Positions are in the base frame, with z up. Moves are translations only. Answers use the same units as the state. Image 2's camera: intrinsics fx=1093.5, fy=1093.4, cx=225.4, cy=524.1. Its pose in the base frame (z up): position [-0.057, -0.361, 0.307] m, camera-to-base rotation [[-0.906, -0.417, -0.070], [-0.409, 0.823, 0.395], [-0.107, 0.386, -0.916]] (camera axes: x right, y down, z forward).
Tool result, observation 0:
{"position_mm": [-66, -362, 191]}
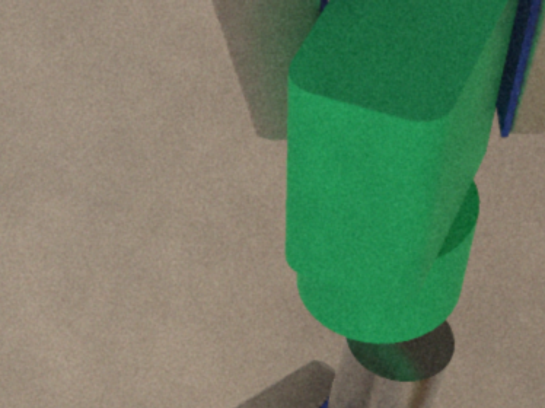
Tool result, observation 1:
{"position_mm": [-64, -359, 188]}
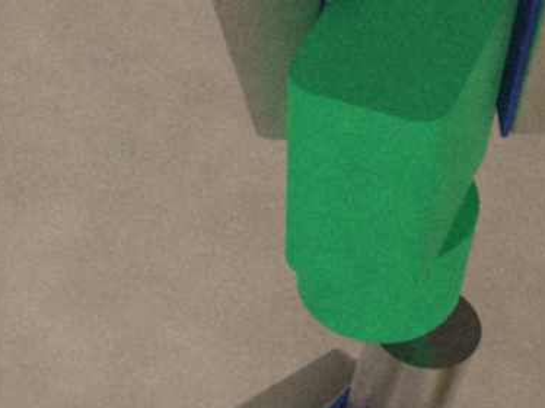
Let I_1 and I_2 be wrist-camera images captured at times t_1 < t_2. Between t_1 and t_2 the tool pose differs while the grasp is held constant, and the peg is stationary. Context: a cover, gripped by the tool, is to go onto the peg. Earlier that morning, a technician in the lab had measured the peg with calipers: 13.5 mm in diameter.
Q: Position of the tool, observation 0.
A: [-66, -362, 191]
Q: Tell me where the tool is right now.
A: [-64, -359, 188]
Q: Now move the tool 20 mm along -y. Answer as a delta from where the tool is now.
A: [0, -20, 0]
